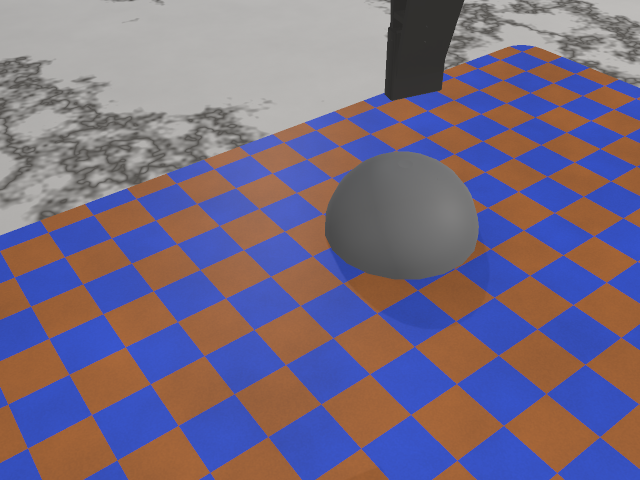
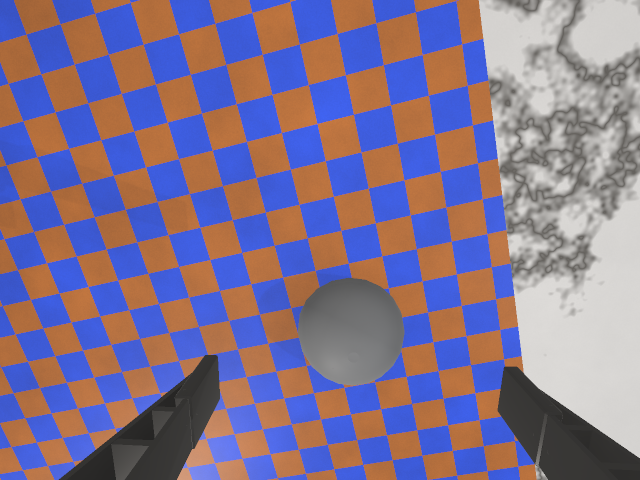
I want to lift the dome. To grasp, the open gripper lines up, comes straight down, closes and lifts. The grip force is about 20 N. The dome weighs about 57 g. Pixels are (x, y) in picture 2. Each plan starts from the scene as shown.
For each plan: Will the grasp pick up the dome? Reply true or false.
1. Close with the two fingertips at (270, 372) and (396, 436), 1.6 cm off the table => false
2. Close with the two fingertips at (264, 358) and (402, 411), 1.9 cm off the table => false
